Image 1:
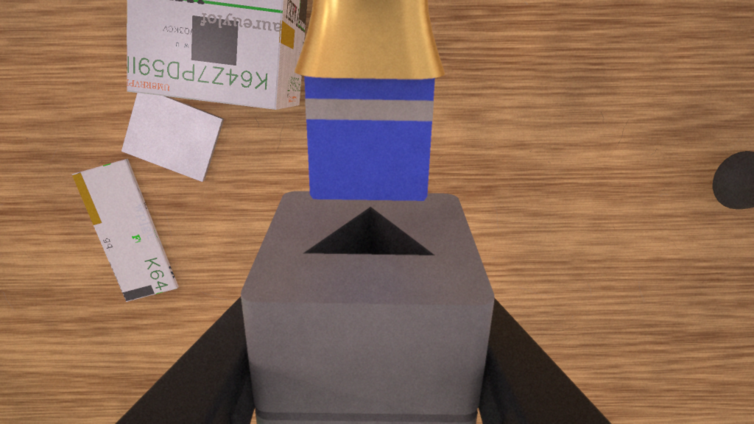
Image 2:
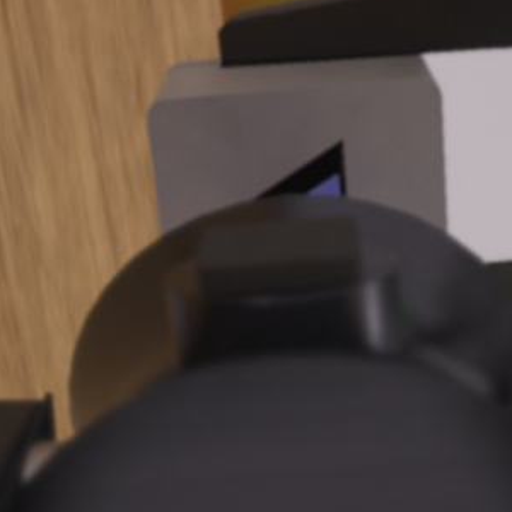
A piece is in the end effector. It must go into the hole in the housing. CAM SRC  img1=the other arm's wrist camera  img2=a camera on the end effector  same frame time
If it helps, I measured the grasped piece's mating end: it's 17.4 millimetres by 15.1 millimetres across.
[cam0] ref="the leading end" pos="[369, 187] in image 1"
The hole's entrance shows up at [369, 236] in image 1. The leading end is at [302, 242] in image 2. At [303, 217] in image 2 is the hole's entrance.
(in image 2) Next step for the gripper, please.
It's lined up and straight, so guide it straight in.
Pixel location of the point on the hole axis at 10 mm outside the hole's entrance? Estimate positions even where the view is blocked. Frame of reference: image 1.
[370, 180]
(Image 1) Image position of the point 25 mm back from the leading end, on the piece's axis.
[370, 18]
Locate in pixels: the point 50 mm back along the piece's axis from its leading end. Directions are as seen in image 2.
[304, 454]
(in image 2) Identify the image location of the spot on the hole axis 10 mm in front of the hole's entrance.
[303, 244]
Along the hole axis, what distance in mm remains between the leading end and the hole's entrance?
9 mm
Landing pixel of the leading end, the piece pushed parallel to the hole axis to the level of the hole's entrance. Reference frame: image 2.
[301, 219]
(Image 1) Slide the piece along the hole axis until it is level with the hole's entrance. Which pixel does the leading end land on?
[368, 235]
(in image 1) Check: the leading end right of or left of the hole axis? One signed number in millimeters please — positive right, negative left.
0
